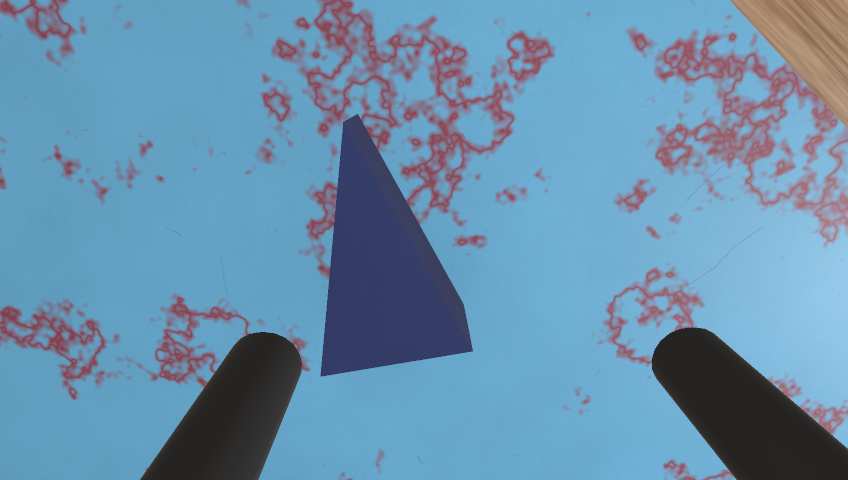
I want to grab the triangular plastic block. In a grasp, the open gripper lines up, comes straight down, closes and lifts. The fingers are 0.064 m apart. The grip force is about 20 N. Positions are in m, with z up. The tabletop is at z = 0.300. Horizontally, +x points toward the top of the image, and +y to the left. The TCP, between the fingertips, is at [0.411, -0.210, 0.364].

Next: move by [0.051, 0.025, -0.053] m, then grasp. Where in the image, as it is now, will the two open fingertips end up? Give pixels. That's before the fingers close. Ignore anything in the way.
[234, 74] and [489, 72]

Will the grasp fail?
Yes

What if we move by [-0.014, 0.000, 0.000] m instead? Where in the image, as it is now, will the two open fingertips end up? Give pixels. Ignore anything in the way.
[307, 429] and [641, 425]

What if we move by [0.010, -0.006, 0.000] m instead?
[334, 312] and [691, 308]

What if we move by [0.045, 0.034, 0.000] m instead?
[73, 109] and [473, 106]
